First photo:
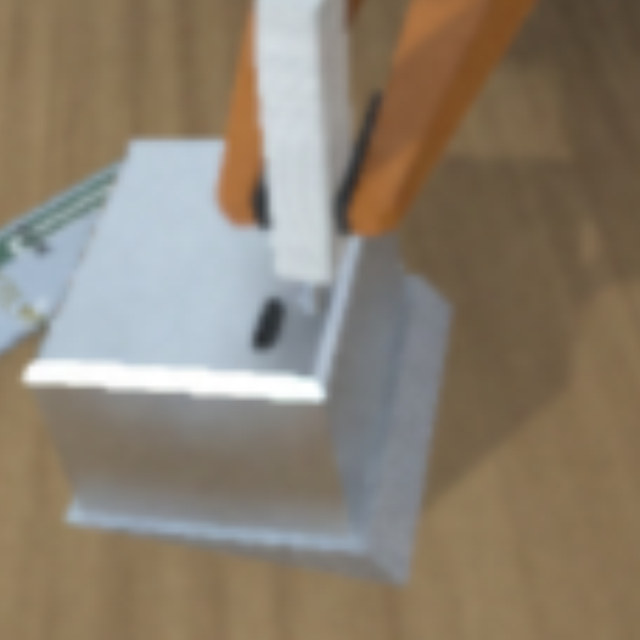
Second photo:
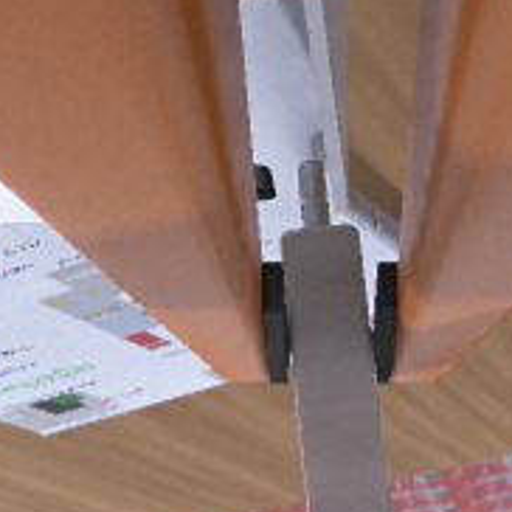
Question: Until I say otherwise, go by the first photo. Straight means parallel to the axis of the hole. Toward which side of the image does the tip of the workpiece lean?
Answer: Left
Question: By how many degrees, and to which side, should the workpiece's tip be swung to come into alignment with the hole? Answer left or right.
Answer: 5 degrees, right
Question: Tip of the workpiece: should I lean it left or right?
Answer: Right.
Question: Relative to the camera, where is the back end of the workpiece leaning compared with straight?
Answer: Toward the camera
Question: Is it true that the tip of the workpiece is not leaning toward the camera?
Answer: Yes
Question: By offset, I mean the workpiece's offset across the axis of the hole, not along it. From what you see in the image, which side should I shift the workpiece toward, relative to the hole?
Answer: The left
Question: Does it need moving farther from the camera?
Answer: No.
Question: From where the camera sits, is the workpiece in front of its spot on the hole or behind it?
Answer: behind
